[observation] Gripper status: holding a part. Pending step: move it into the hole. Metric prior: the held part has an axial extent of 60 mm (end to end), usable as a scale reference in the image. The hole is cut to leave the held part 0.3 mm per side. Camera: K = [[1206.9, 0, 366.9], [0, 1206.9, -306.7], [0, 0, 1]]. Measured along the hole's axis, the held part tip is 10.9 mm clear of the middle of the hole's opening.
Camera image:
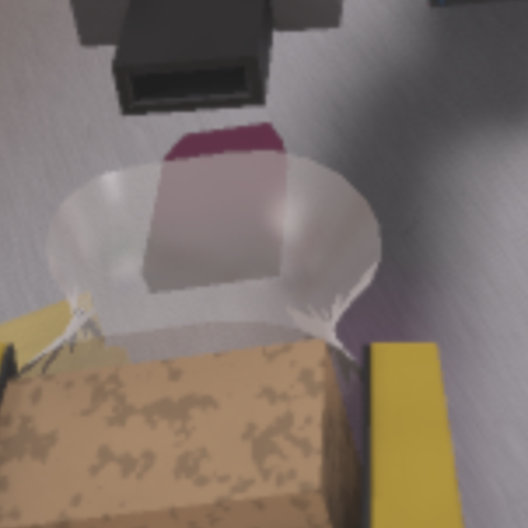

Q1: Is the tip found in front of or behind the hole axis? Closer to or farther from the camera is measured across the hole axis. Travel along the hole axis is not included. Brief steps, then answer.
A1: Tip at (229, 136), hole at (188, 86)
Gap along the axis ≈ 10.9 mm
Pushed straight in, it lands at (238, 75)
Its miss has a component of 18.0 px toward the viewer
Scale that way ≈ 6.12 px/mm
Offset = 18.0 / 6.12 = 2.9 mm
Answer: in front
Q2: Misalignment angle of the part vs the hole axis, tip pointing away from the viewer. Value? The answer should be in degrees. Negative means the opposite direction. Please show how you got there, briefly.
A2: If it were straight, the part would be seen about 43° from end-on
It's seen about 44° from end-on
Its back end leans 44 - 43 = 1° away from the viewer, so its tip points toward the viewer
Answer: -1
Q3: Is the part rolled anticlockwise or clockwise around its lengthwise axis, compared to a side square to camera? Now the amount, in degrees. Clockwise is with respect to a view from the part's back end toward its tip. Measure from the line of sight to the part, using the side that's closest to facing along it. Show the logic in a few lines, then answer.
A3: Across its tip, its midline runs from (187, 142) to (272, 129)
Square to the camera, that would run from (185, 131) to (272, 140)
So it's rolled about 19° anticlockwise
Answer: 19 degrees anticlockwise
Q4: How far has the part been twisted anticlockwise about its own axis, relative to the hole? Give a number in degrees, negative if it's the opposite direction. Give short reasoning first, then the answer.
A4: Across its tip, its midline runs from (187, 142) to (272, 129)
Matched to the hole, that would run from (186, 139) to (272, 132)
So it's rolled about 5° anticlockwise
Answer: 5
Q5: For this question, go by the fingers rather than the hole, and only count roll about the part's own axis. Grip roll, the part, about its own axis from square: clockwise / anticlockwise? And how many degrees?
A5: 10 degrees anticlockwise
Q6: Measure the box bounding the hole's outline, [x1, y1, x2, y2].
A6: [129, 69, 247, 103]
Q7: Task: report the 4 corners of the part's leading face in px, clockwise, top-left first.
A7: (184, 134), (269, 121), (274, 137), (189, 150)
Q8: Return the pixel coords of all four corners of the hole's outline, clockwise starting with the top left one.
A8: (129, 77), (243, 69), (247, 94), (134, 103)
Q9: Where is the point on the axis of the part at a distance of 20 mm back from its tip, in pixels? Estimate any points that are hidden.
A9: (210, 275)
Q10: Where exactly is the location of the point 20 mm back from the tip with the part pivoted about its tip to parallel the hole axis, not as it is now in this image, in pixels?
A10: (209, 272)
